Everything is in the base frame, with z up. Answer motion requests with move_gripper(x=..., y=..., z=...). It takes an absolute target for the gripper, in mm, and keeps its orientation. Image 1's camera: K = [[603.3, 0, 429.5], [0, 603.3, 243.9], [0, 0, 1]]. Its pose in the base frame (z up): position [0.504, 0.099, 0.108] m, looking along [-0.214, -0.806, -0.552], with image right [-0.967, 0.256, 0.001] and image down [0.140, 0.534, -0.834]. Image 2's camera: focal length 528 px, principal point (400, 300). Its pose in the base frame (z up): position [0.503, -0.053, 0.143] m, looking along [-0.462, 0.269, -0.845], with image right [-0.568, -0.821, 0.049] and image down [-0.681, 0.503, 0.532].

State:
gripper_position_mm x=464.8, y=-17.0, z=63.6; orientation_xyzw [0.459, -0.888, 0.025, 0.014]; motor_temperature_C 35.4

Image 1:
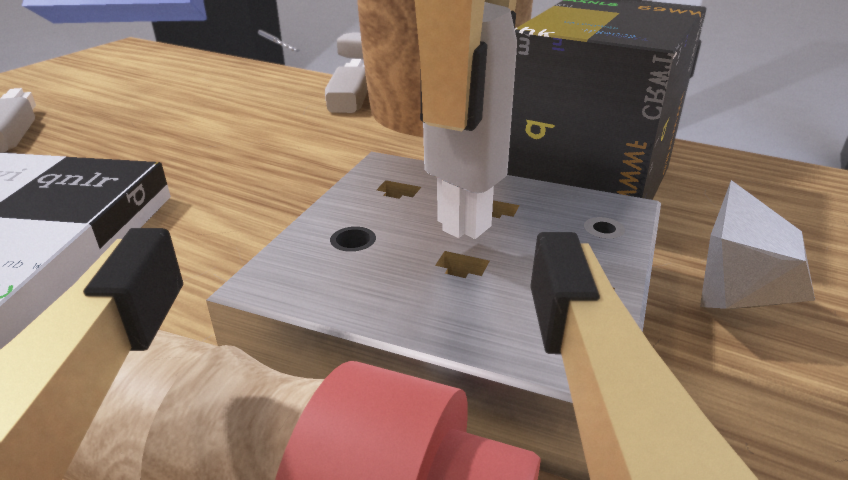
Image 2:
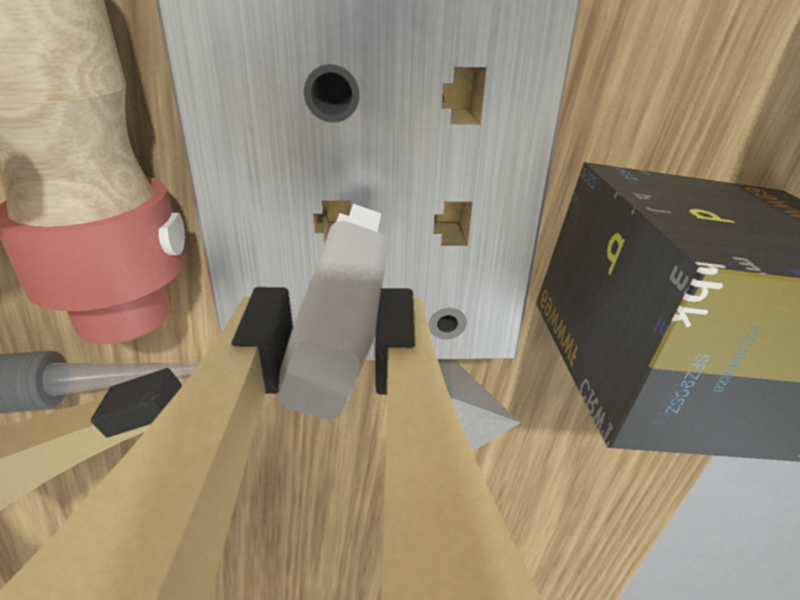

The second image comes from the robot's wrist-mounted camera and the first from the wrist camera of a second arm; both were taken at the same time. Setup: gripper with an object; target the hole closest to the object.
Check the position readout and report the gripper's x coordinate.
464.8
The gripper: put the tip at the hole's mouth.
move_gripper(x=466.7, y=-11.4, z=56.1)
